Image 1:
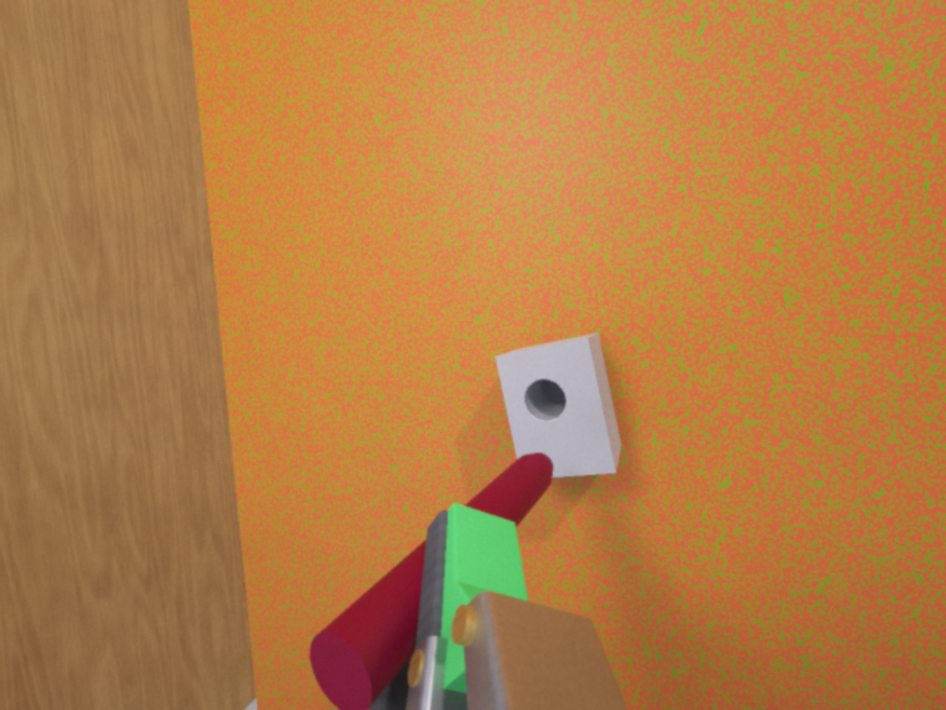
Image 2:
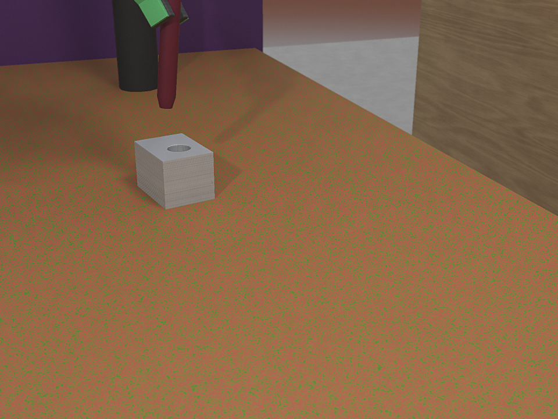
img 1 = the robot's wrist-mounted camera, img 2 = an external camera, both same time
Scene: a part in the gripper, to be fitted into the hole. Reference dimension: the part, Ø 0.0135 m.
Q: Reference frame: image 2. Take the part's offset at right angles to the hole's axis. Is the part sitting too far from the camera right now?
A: Yes
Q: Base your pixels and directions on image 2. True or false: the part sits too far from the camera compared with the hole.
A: True
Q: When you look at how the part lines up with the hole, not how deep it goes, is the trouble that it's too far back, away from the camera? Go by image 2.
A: Yes
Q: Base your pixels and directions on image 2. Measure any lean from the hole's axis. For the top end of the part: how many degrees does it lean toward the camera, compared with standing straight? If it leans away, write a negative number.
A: -3°
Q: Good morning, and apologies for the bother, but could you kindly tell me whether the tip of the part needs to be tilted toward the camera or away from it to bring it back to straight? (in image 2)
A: Away
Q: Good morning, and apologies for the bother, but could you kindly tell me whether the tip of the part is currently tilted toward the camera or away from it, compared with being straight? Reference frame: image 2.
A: Toward
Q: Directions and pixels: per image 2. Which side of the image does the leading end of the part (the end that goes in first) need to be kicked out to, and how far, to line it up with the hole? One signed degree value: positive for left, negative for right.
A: -6°
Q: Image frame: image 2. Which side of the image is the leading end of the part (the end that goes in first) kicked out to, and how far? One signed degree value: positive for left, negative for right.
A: 6°
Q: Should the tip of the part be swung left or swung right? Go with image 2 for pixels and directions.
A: It should be swung right.
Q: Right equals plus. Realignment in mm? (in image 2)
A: 7.8 mm
